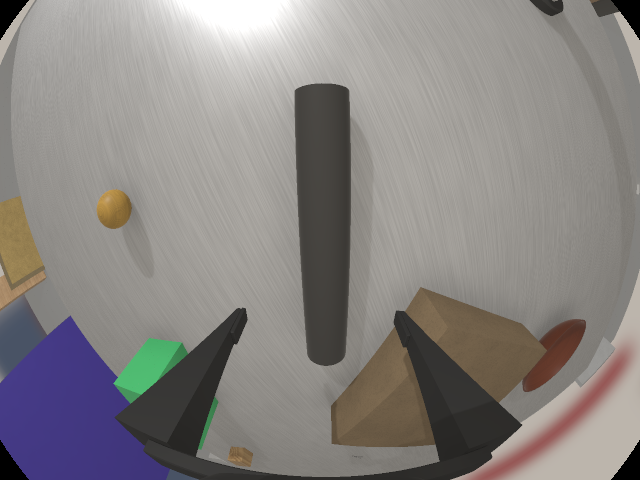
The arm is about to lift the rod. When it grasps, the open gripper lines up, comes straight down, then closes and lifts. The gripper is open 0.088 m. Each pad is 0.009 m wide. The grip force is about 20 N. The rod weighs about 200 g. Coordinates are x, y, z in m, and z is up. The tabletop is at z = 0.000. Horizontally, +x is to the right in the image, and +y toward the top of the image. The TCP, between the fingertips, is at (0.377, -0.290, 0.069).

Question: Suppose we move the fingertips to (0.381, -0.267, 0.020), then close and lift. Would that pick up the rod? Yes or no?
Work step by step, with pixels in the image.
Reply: Open fingertips: (267, 248) and (386, 250)
Their height above the table: 0.020 m
Way in: clear.
The fingers overlap it by 0.017 m from their tips.
Width at the pads: 0.036 m
Once gripped, the pads press on it about 5° from head-on.
Weight: about 200 g
Center of mass: (325, 244), 0.003 m horizontally from the middle of where it's gripped
The pads can hold that.
Answer: Yes
